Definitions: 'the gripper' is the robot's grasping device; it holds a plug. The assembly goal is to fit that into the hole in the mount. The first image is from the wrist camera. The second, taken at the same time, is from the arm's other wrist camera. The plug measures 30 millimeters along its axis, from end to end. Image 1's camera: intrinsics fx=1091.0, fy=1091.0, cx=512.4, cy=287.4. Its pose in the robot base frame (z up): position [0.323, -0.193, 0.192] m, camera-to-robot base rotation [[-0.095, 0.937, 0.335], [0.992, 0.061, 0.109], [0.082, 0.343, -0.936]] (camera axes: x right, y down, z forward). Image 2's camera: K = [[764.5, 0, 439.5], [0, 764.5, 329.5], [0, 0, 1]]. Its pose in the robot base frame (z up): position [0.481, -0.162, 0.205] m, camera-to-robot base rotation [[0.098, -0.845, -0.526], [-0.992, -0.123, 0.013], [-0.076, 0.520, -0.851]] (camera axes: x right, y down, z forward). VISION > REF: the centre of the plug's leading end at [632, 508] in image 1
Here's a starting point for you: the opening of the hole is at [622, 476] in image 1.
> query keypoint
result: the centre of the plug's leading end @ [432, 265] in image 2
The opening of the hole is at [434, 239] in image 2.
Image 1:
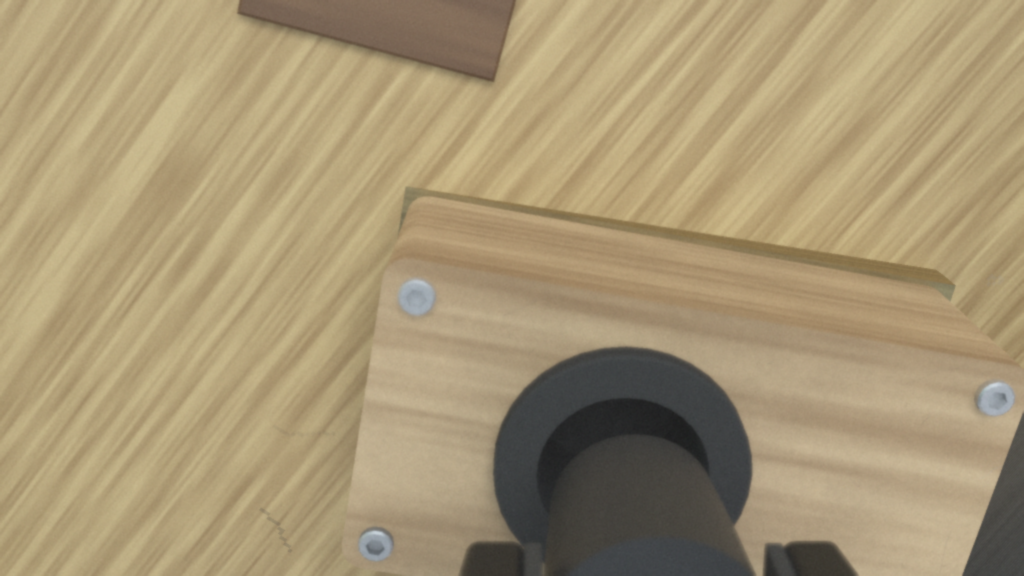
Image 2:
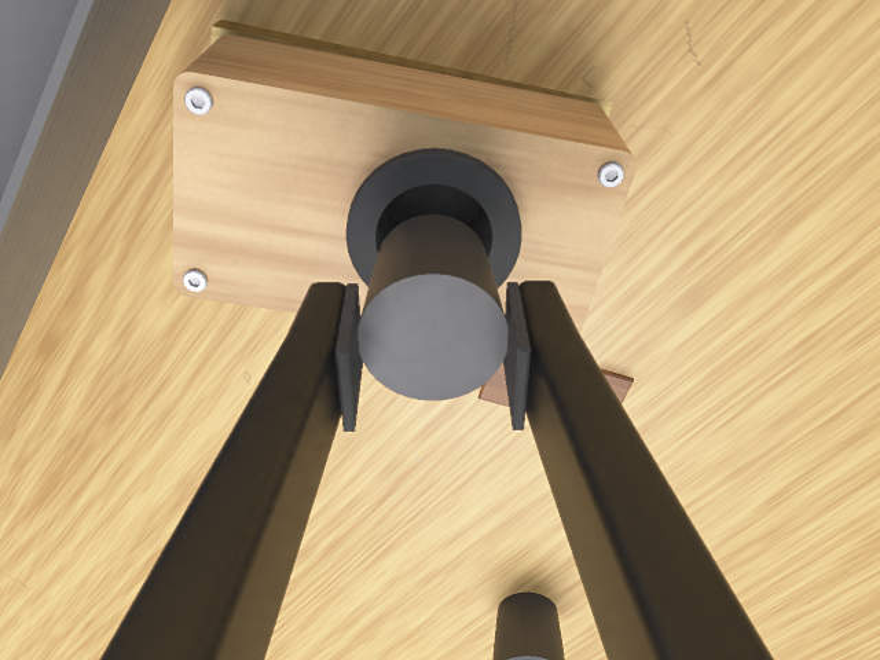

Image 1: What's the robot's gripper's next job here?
Move the plug 1 mm left and 1 mm to the far side. Then guide it straight in.
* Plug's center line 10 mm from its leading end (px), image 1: [639, 546]
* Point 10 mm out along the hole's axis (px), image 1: [628, 509]
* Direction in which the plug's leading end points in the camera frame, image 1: [0.01, -0.33, 0.94]
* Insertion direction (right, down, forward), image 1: [0.01, -0.33, 0.94]
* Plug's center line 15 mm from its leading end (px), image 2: [432, 300]
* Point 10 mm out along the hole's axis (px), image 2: [434, 259]
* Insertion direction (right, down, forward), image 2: [-0.01, -0.54, 0.84]
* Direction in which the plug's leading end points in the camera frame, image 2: [-0.01, -0.54, 0.84]
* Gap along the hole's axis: 11 mm
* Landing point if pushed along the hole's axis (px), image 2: [432, 243]
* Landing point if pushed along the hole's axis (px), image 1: [625, 471]
